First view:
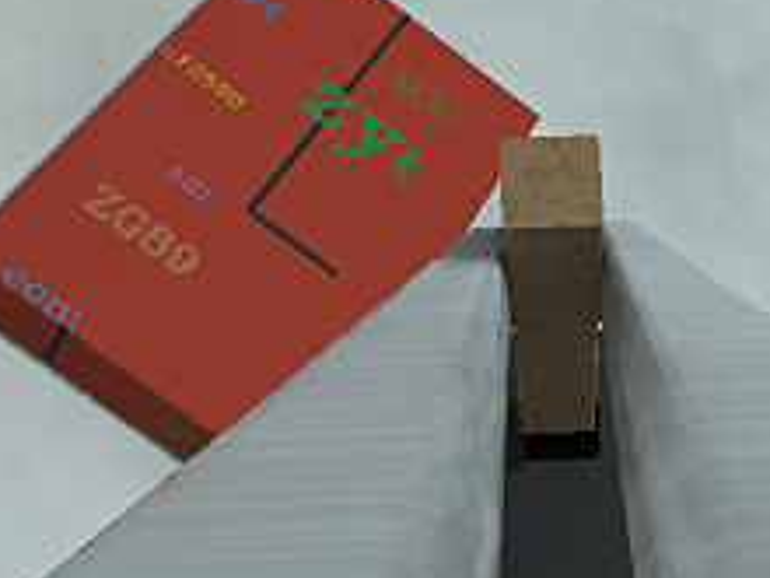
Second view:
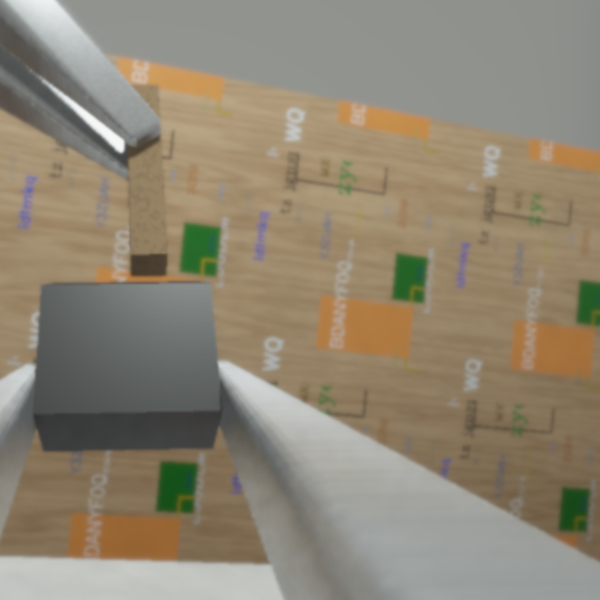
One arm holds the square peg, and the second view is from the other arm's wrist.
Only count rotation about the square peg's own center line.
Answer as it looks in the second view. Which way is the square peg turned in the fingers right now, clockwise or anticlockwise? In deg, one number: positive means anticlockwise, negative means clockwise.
0.0
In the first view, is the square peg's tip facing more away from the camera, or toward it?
away
